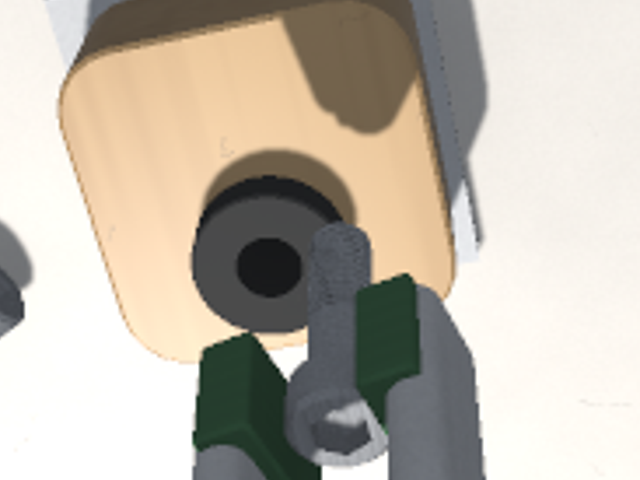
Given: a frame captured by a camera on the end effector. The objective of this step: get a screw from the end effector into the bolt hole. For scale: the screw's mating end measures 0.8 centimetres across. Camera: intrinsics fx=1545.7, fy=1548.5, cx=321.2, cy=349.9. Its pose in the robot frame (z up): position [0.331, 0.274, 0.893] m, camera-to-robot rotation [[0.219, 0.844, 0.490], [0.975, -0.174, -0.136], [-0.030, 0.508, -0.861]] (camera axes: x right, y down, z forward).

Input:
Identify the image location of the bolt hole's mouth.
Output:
(269, 267)
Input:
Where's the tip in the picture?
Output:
(340, 246)
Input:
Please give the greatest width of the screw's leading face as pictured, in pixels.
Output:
61 px
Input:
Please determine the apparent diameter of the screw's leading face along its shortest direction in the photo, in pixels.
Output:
48 px
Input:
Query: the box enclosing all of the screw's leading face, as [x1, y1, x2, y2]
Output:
[310, 221, 371, 270]
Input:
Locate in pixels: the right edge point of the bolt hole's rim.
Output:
(302, 270)
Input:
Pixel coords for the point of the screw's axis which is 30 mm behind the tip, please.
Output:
(340, 412)
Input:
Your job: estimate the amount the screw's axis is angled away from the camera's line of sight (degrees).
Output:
37.9°
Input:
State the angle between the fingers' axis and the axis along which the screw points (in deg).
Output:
0.0°
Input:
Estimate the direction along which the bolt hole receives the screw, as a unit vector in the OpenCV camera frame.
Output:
[0.03, -0.51, 0.86]
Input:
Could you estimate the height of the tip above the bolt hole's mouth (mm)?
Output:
11.1 mm
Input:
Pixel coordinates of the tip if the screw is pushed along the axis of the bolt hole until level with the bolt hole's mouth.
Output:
(342, 208)
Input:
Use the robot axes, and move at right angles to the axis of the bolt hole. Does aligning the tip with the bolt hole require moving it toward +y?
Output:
No
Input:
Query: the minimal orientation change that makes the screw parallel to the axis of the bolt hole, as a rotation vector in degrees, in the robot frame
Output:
[-1, -11, 0]
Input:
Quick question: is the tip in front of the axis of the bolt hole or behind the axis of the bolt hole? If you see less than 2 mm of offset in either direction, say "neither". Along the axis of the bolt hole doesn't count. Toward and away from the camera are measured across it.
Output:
In front
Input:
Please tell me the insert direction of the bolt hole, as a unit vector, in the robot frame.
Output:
[0.00, 0.00, -1.00]
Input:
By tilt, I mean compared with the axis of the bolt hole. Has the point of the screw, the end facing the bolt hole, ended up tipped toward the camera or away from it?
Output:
Toward the camera
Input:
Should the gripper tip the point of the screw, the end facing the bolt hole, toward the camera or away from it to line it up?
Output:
Away from it
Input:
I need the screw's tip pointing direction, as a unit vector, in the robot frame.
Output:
[-0.19, 0.02, -0.98]
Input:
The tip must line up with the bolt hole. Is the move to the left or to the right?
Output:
Left
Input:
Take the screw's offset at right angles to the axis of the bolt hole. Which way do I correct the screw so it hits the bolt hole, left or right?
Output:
left
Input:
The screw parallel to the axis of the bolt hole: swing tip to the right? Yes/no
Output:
Yes
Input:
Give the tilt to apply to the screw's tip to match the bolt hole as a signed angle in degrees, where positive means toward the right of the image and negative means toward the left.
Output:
+2.2°
